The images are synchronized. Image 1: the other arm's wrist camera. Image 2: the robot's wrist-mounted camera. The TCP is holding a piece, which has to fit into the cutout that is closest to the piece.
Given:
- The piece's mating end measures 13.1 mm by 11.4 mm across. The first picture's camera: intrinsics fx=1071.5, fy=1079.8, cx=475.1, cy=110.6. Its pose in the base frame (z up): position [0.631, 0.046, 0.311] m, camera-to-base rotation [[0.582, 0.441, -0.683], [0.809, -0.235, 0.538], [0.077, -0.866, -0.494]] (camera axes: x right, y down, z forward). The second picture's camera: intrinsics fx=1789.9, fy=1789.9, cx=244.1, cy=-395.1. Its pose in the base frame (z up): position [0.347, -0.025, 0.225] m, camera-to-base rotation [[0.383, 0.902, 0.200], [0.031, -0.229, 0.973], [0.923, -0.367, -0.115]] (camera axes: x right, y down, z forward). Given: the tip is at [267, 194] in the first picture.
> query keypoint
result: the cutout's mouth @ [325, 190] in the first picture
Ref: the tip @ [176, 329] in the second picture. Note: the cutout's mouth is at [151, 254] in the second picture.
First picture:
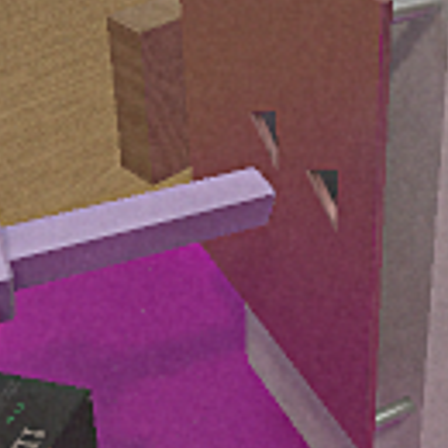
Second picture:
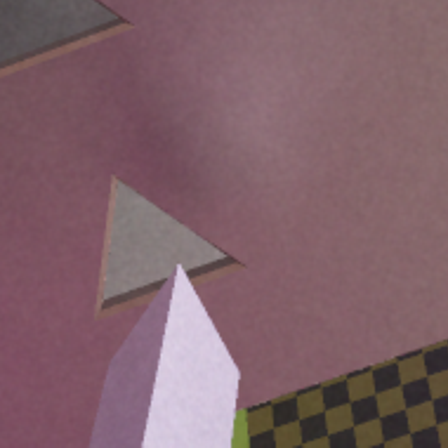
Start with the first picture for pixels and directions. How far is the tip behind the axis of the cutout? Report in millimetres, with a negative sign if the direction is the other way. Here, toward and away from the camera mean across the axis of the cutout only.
-2.6
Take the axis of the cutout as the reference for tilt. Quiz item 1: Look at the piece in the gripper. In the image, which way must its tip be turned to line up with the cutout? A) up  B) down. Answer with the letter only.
A
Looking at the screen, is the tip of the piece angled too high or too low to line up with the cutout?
Too low
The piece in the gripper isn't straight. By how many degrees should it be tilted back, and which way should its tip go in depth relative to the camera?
4°, tip away from the camera
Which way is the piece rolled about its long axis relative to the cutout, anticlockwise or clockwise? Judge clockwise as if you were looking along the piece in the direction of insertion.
clockwise
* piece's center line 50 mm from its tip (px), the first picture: [35, 253]
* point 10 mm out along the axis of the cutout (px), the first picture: [287, 202]
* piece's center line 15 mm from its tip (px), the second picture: [159, 419]
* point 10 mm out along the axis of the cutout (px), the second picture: [143, 310]
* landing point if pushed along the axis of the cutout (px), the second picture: [185, 244]
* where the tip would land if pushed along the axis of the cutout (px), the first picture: [326, 176]
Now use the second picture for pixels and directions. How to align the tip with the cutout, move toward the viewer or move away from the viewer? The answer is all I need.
away
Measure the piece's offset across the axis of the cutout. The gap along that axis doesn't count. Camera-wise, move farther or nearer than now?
Farther
